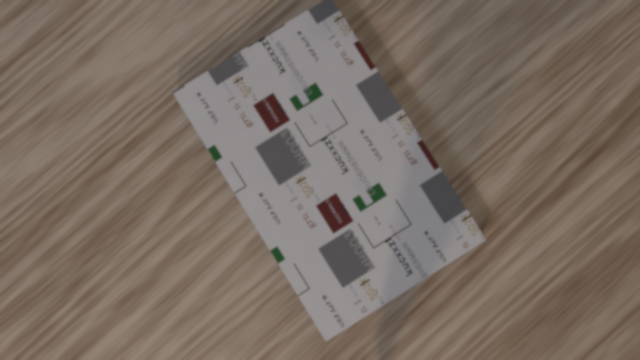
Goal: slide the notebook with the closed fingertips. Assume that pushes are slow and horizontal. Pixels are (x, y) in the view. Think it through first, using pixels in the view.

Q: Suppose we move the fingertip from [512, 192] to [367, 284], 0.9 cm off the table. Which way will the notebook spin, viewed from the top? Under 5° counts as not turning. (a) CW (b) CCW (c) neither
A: Center of mass: [327, 166]
Looking along the push, its line passes 6.3 cm left of the center of mass.
Pushing on the left turns it clockwise.
Answer: a
